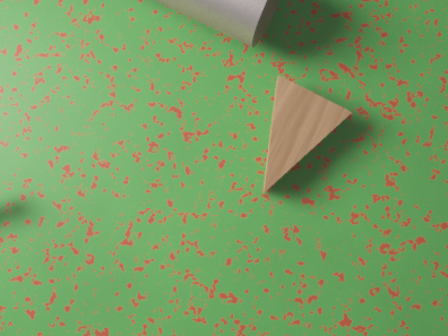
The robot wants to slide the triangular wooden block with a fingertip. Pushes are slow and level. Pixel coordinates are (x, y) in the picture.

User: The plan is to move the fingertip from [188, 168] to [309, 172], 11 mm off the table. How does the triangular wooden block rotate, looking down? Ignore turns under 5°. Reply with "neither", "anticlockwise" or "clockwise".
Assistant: anticlockwise
